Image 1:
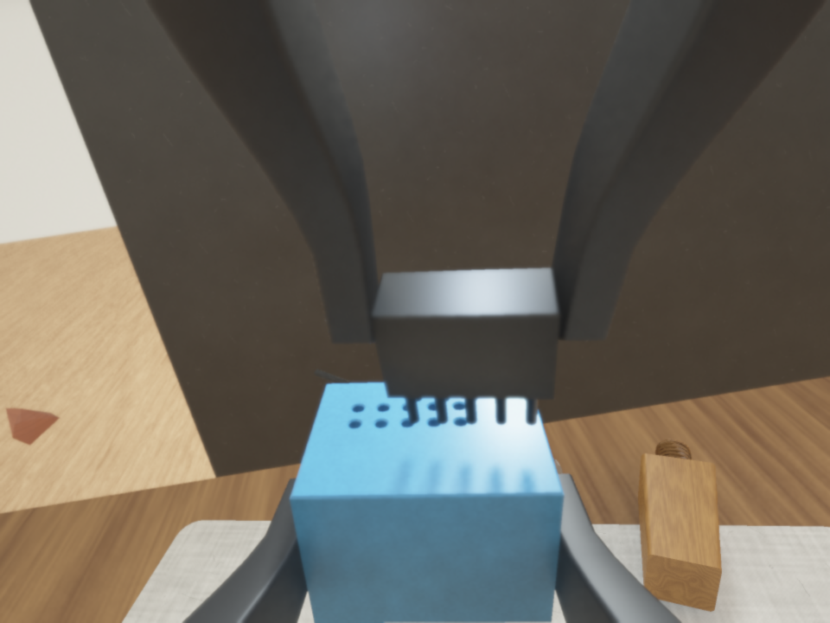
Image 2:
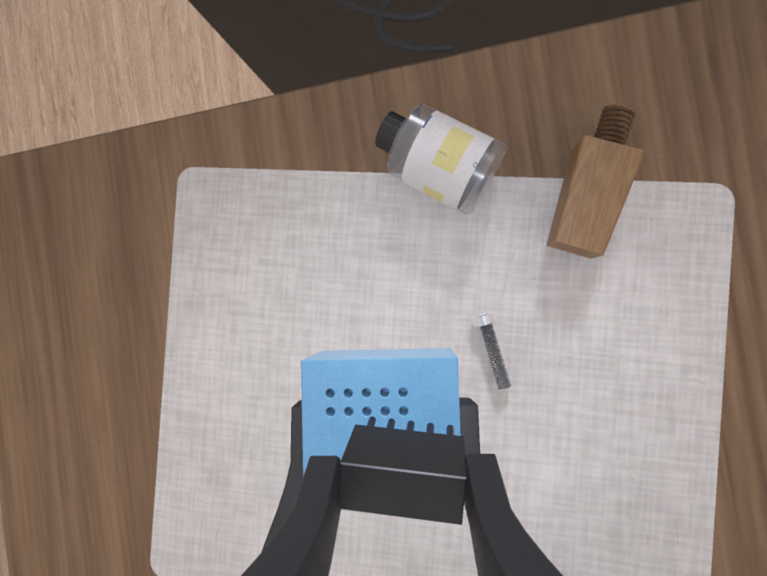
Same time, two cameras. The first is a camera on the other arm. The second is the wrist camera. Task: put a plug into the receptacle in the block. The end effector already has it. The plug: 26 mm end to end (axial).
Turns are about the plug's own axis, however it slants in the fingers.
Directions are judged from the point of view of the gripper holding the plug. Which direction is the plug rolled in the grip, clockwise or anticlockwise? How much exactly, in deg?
Clockwise, 5°

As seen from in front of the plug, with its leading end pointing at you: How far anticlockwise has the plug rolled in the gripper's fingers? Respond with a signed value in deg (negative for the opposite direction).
+5

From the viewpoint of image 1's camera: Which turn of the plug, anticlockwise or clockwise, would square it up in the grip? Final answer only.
Anticlockwise

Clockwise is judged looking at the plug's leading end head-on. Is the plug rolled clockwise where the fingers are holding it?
No

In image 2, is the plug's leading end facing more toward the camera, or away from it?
Away
